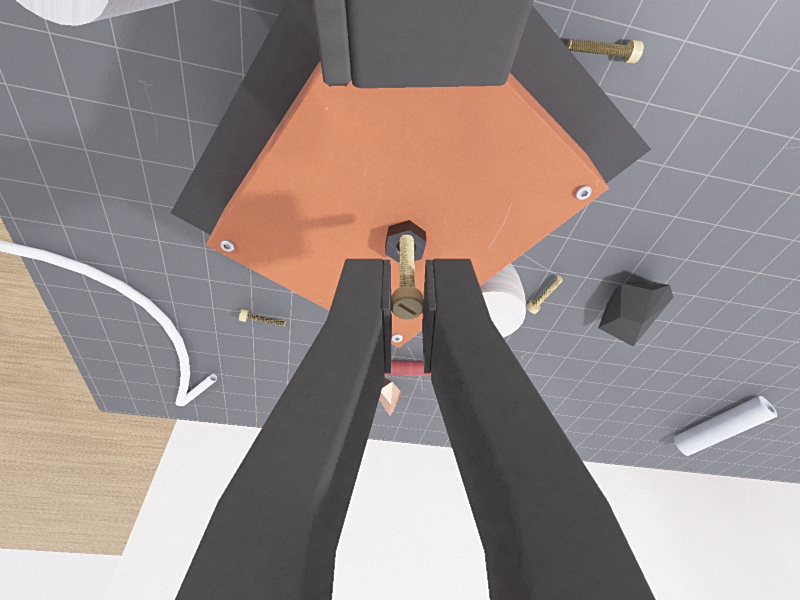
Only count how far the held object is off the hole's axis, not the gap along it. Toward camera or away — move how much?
10.6 mm away from the camera.
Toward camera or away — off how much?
10.6 mm toward the camera.
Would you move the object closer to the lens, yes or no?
No
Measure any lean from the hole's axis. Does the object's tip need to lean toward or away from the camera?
It needs to lean toward the camera.
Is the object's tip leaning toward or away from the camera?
It's leaning away from the camera.
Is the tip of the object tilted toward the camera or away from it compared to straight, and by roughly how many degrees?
Away from the camera, 2°
